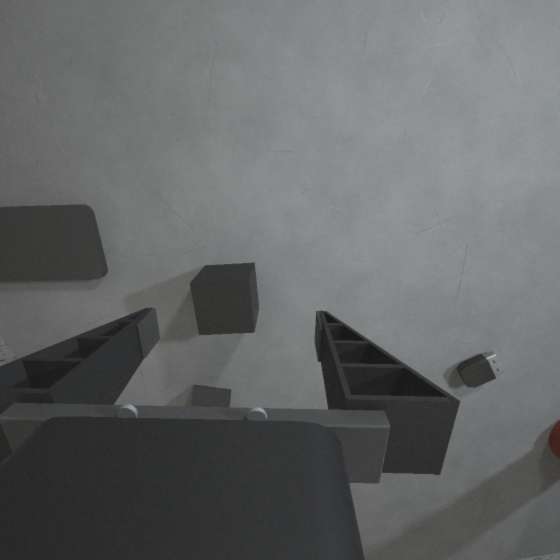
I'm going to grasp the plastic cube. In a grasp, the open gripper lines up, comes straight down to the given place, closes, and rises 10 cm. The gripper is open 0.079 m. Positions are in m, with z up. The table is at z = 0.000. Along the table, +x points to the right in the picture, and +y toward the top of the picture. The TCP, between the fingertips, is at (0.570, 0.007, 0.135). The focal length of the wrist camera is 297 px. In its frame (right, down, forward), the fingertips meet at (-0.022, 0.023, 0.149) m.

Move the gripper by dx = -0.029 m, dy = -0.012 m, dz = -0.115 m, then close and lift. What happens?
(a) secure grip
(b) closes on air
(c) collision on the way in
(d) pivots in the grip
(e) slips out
a
